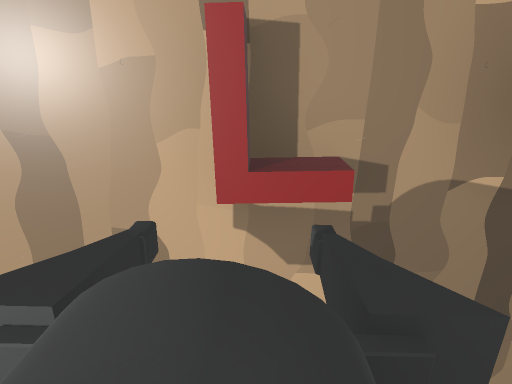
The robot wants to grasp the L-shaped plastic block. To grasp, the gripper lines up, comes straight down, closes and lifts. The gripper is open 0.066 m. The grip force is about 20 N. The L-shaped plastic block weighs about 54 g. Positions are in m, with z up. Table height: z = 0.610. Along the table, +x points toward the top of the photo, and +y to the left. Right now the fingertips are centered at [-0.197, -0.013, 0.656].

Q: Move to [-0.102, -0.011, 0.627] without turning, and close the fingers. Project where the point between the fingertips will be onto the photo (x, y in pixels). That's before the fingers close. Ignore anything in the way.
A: [229, 7]

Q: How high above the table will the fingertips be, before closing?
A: 0.017 m

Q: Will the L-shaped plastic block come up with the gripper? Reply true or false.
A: true

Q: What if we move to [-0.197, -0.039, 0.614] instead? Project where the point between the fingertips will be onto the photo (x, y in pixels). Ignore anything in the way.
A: [286, 204]
